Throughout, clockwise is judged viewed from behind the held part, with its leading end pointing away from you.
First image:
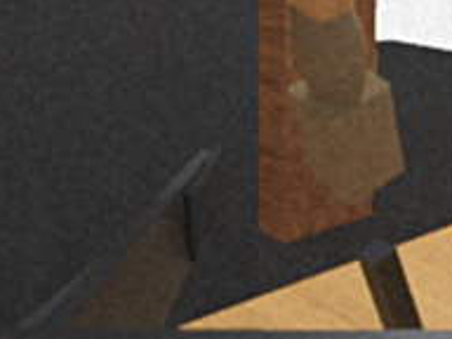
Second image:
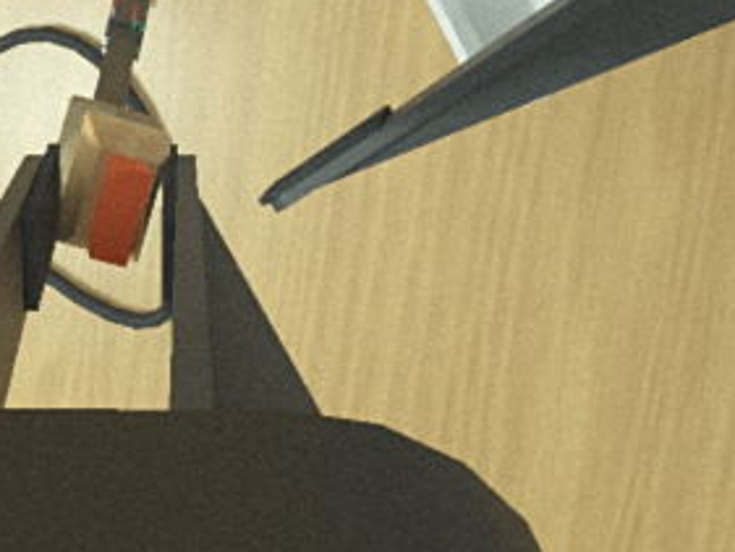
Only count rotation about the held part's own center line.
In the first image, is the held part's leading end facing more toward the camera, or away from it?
away

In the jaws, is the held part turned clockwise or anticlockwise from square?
clockwise

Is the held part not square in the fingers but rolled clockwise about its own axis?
yes
